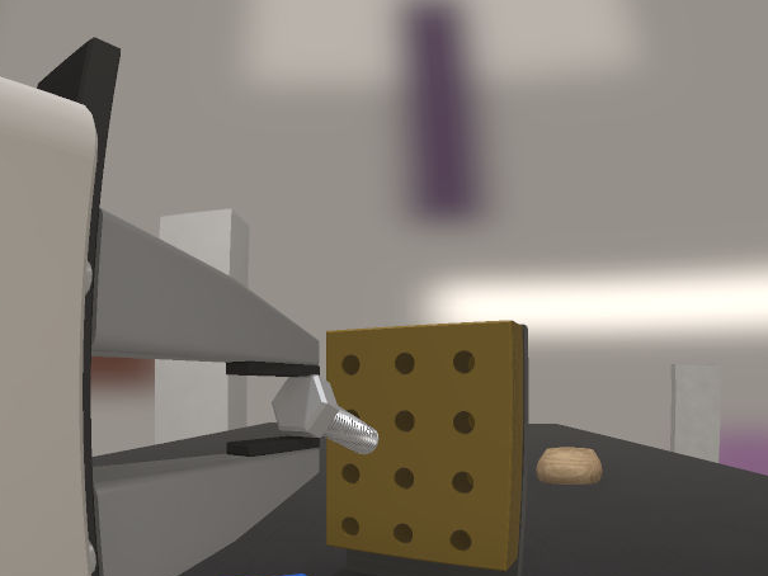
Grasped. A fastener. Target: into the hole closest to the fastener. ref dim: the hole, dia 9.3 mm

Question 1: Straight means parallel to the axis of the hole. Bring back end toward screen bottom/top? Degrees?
Toward screen bottom, 17.8°

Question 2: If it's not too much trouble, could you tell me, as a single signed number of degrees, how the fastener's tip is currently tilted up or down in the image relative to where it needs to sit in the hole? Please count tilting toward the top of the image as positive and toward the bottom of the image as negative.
-17.8°

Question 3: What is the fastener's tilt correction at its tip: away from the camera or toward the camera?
The tip needs 5.1° toward the camera.

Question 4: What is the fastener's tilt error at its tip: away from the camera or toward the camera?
The tip is off by 5.1° away from the camera.

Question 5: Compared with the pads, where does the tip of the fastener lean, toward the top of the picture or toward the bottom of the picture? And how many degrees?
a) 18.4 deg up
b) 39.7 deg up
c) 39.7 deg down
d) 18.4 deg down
d

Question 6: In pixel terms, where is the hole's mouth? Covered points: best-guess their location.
[463, 422]

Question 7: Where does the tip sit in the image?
[365, 440]

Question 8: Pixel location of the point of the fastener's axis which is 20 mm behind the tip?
[328, 419]

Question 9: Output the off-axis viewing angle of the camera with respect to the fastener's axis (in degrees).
29.4

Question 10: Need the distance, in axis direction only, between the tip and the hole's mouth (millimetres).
81.4

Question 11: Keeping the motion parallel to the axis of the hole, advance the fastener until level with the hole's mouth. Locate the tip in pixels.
[463, 424]

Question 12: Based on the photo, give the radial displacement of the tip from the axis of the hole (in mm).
0.5
